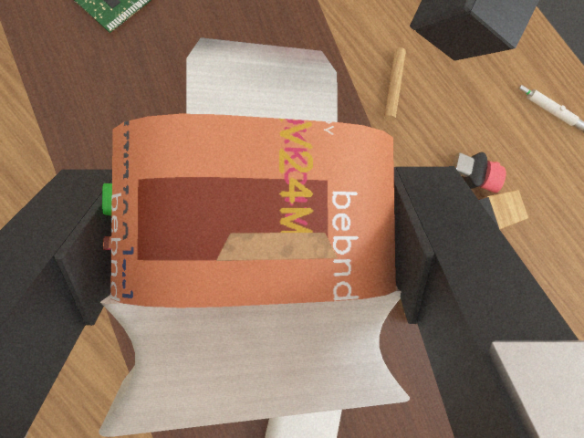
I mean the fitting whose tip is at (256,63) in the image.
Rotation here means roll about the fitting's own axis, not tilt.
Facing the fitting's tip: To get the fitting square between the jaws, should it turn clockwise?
Yes
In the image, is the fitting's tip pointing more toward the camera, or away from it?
Away
